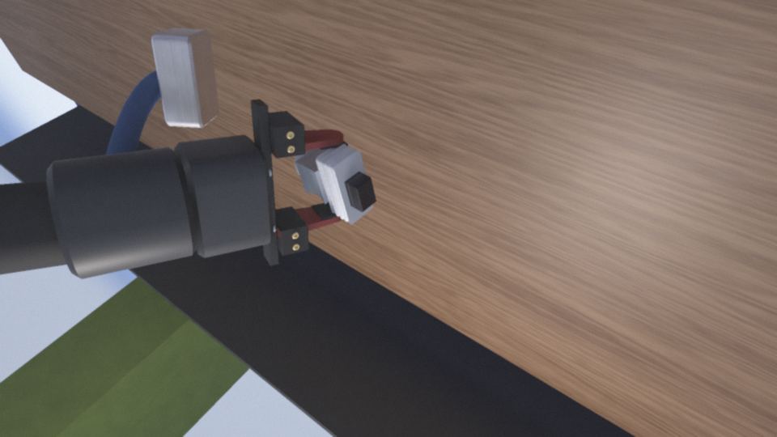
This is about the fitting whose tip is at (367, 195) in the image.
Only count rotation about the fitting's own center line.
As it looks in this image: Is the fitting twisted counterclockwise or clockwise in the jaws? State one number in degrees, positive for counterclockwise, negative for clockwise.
18
